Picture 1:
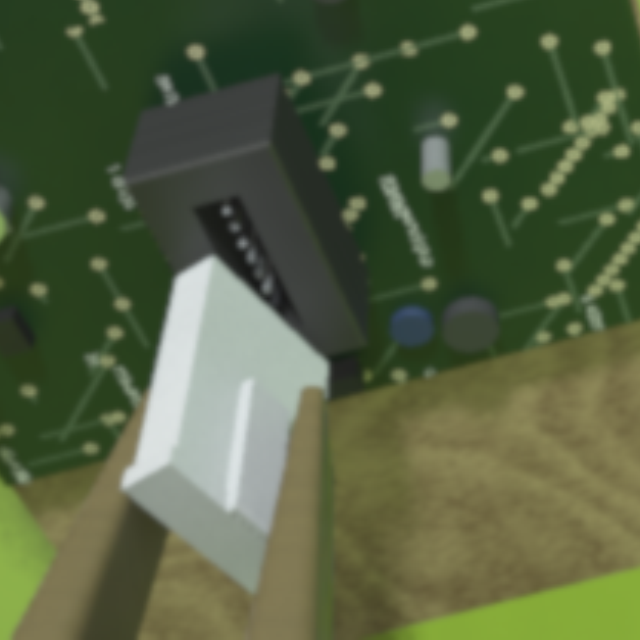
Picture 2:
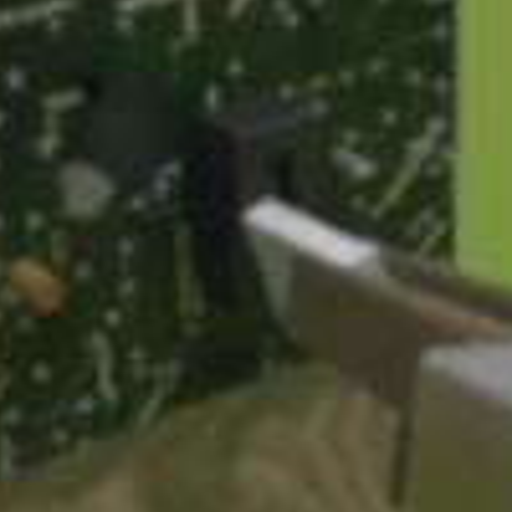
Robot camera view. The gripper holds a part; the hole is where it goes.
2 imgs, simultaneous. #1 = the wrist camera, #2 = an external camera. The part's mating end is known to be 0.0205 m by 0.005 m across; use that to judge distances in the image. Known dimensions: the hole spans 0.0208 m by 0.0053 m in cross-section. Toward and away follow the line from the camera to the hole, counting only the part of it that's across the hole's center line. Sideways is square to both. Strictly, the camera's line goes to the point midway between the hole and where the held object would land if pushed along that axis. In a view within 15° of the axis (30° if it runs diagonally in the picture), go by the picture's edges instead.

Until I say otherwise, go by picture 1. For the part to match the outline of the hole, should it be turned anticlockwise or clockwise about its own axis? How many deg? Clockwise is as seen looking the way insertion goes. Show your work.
Across its leading end, its midline runs from (237, 330) to (272, 309)
Matched to the hole, that would run from (233, 325) to (275, 314)
So it's rolled about 18° anticlockwise
Answer: 18° clockwise

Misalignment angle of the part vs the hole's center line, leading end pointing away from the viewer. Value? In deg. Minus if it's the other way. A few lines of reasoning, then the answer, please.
If it were straight, the part would be seen about 47° from end-on
It's seen about 45° from end-on
Its tail end leans 47 - 45 = 2° toward the viewer, so its leading end points away from the viewer
Answer: 2

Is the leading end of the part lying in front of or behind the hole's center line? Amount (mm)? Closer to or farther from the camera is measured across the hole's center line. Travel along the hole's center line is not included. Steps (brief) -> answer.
Picture 1: leading end at (254, 319), hole at (250, 269)
Picture 2: leading end at (272, 258), hole at (280, 215)
Let g be the gap along the axis, d the offset away from picture 1's camera, and s the offset to the right in picture 1
s ≈ 1.3 mm
In picture 1 it looks 5.3 mm out along the axis: 0.7 g + 0.71 d = 5.3
In picture 2 it looks 6.8 mm across the axis (down is positive): 0.98 d - 0.18 s = 6.8
Solving: g = 0.3 mm, d = 7.2 mm
Answer: 7.2 mm behind

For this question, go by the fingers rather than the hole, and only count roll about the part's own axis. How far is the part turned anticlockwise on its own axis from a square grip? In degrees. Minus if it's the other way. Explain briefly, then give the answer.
Across its leading end, its midline runs from (237, 330) to (272, 309)
Square in the fingers, that would run from (232, 321) to (277, 317)
So it's rolled about 32° anticlockwise
Answer: 32

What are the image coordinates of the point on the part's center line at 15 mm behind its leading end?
(238, 429)

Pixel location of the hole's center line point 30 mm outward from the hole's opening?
(214, 513)

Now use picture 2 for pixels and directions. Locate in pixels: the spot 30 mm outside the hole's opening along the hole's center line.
(400, 278)

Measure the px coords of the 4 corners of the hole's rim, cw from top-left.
(266, 159), (292, 151), (294, 269), (268, 278)

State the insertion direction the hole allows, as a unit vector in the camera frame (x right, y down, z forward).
[-0.60, -0.30, 0.74]

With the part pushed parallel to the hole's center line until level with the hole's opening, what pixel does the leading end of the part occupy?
(270, 258)

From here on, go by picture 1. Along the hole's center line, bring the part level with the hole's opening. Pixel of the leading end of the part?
(254, 317)

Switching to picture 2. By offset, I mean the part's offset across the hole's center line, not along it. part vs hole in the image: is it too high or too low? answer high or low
low

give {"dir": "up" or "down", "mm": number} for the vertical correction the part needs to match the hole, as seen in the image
{"dir": "up", "mm": 6.8}
